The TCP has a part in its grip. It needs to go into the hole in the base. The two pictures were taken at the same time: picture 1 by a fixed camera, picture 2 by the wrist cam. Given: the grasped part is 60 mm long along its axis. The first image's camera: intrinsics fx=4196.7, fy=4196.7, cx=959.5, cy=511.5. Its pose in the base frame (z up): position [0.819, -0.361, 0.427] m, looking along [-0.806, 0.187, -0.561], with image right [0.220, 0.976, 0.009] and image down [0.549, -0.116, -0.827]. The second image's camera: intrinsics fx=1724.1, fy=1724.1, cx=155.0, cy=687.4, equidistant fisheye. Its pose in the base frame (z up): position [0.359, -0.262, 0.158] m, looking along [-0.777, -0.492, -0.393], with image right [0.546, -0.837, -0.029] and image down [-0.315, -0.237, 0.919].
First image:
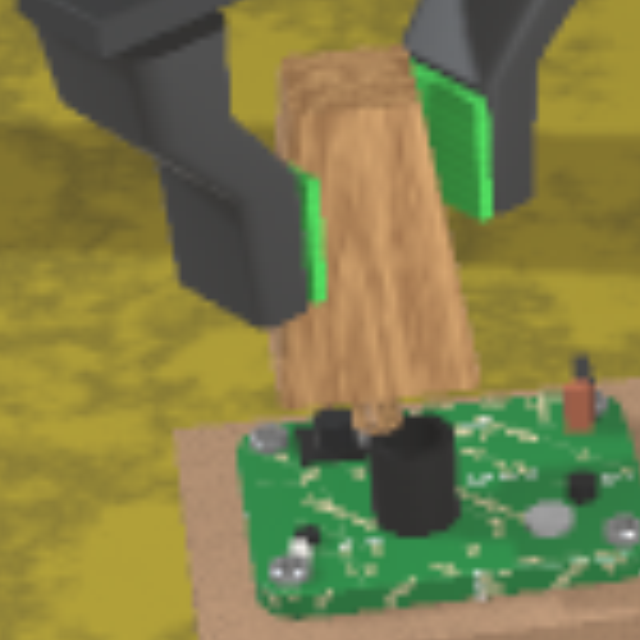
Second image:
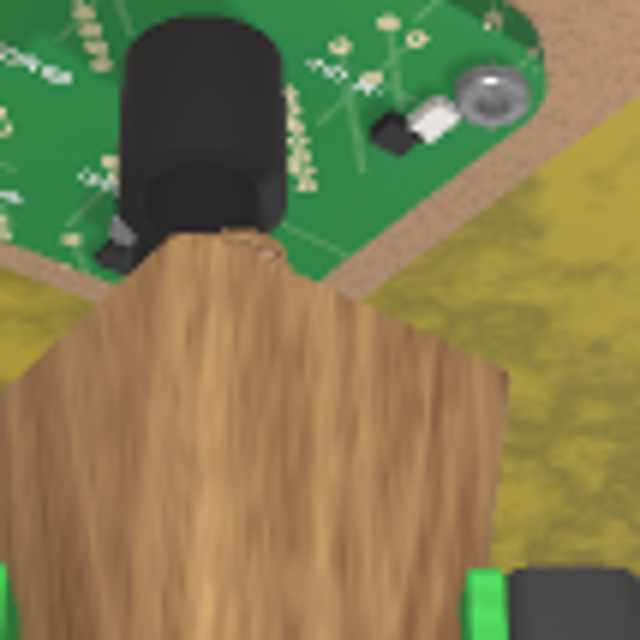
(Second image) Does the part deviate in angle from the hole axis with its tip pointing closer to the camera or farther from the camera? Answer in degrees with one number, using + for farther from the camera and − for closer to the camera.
0
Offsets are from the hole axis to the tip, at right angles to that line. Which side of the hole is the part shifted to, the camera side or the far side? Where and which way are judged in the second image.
The far side, 4.0 mm.
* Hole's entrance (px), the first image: (410, 435)
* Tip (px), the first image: (377, 421)
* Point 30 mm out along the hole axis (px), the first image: (398, 268)
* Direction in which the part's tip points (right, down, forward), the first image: [-0.01, 0.83, 0.56]
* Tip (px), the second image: (239, 257)
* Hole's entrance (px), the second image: (201, 203)
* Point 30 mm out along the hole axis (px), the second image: (194, 537)
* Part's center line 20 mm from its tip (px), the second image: (238, 472)
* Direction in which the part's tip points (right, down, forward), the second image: [0.03, -0.92, 0.39]
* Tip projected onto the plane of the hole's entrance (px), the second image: (239, 234)
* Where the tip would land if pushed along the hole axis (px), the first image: (378, 433)
